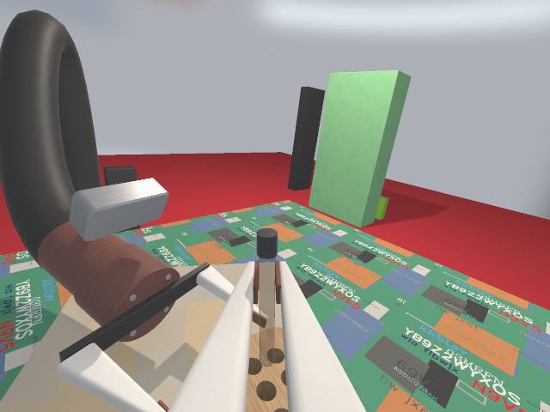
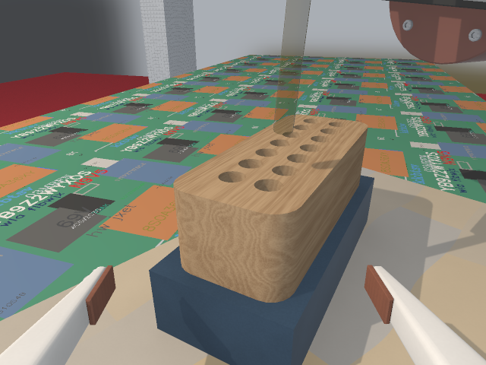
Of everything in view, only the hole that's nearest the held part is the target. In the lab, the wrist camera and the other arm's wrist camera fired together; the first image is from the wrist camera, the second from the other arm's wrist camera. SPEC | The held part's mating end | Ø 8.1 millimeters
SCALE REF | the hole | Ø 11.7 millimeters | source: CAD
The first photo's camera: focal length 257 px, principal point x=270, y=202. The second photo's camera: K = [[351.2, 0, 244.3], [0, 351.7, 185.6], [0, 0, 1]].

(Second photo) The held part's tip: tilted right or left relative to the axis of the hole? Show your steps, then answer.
Tip at x=282, y=131
30 mm back along its center line: x=292, y=53
If it were straight, that would be at x=286, y=52
The difference has a component of 5.7 px right
At about 2.76 px/mm, that's 5.7 / 2.76 = 2.1 mm
Its top leans asin(2.1 / 30) = 4° that way, so its tip points left
So: Left
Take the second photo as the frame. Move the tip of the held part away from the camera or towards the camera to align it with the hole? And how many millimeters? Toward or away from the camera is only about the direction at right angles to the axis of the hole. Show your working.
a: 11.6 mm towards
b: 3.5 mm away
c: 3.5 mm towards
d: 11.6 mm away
The second photo: tip at x=282, y=131, hole at x=285, y=170
The first photo: tip at x=266, y=360, hole at x=266, y=390
Let g be the gap along the axis, d the offset away from the second photo's camera, and s the offset to the right in the second photo
s ≈ -1.9 mm
In the second photo it looks 15.6 mm out along the axis: 0.92 g + 0.39 d = 15.6
In the first photo it looks -2.1 mm across the axis (right is positive): 0.87 d - 0.49 s = -2.1
Solving: g = 18.4 mm, d = -3.5 mm
So: b
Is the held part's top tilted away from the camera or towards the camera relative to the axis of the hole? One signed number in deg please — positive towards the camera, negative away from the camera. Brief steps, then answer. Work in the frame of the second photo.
If it were straight, the held part would be seen about 74° from end-on
It's seen about 69° from end-on
Its top leans 74 - 69 = 5° towards the camera, so its tip points away from the camera
So: +5
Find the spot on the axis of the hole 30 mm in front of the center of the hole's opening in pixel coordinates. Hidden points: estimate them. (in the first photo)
x=272, y=351
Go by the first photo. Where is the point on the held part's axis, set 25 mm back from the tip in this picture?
x=266, y=326
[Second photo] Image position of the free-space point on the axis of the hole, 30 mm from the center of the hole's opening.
x=289, y=101
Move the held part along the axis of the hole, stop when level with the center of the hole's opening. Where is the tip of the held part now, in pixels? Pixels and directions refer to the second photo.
x=280, y=173
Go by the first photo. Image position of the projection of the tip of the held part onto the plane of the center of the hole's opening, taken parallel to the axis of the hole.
x=263, y=384
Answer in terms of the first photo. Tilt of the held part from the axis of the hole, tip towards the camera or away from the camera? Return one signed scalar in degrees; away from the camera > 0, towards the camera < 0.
+1
